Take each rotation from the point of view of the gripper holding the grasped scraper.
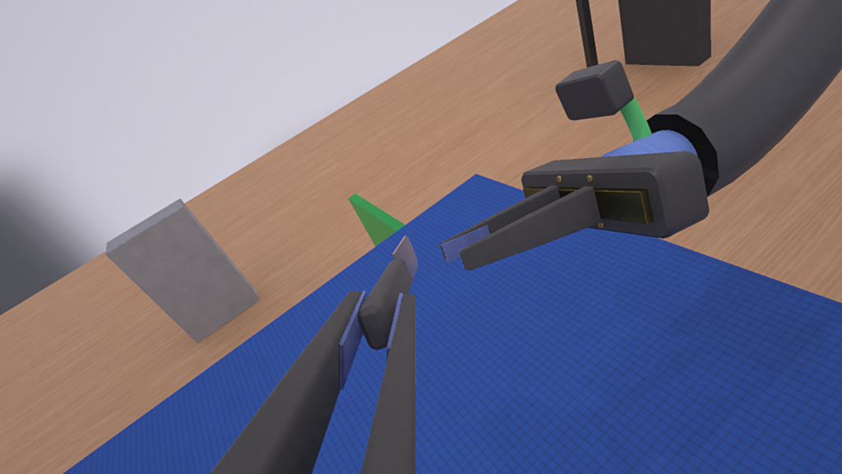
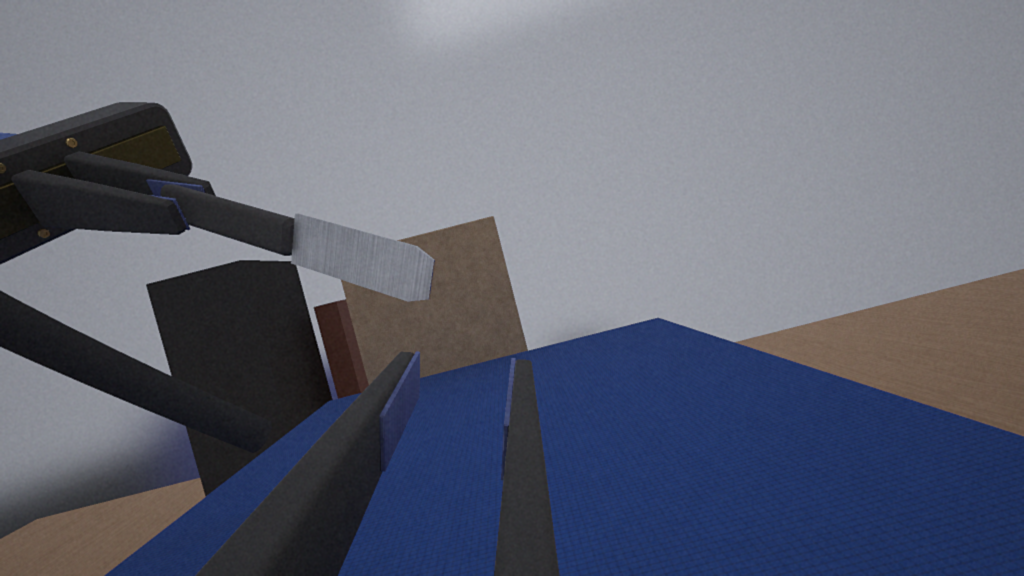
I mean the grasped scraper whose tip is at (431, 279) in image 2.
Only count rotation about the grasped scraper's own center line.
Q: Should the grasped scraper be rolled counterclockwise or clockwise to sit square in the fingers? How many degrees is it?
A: 25 degrees clockwise

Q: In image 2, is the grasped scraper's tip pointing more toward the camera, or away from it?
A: Toward
